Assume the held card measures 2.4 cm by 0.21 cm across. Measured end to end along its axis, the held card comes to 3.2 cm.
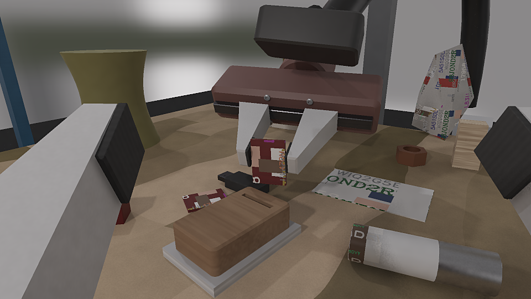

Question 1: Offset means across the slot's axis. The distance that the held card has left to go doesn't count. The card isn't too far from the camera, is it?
Yes, it is.
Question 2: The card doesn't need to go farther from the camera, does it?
No, it doesn't.
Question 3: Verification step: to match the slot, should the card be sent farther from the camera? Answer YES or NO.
NO
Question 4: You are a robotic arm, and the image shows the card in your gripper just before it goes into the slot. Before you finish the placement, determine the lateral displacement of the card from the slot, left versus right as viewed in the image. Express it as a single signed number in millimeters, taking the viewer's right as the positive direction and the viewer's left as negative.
+8.6 mm
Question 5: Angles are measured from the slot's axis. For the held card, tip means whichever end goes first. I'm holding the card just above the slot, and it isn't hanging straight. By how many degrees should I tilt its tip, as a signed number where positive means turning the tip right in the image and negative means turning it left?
-2°
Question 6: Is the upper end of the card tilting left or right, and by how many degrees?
Left, 2 degrees
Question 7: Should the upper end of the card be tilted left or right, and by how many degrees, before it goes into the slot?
Right, 2 degrees
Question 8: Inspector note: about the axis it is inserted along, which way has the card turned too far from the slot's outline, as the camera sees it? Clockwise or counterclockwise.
counterclockwise
